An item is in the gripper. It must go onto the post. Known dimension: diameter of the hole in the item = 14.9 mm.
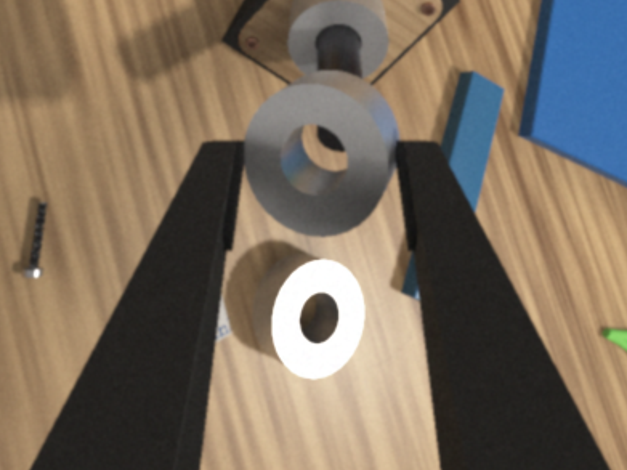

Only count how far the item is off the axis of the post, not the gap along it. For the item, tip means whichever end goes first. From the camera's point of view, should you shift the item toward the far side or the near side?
The far side
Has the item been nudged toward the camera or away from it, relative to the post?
Toward it
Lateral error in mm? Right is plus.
-2.4 mm
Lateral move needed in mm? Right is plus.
2.4 mm
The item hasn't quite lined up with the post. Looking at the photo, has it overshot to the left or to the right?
It has overshot to the left.
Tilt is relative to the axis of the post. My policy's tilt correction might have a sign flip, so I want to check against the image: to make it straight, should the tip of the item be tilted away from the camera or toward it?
The tip should be tilted toward the camera.
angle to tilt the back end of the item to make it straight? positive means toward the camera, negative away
-27°
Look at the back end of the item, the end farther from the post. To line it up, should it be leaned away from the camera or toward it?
Away
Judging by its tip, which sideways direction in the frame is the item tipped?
Right
